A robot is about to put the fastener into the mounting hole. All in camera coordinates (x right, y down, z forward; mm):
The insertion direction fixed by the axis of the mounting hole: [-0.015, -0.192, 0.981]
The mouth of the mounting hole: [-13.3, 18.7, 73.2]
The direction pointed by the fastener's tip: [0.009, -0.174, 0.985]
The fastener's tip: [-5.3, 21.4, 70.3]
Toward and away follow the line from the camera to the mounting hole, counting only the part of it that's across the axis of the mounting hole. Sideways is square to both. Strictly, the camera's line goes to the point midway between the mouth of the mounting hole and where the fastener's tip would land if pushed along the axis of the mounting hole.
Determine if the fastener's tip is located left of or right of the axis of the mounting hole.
right
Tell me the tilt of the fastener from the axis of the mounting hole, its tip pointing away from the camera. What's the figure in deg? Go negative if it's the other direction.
1
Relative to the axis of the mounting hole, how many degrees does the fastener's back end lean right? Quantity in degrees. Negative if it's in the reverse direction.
-2
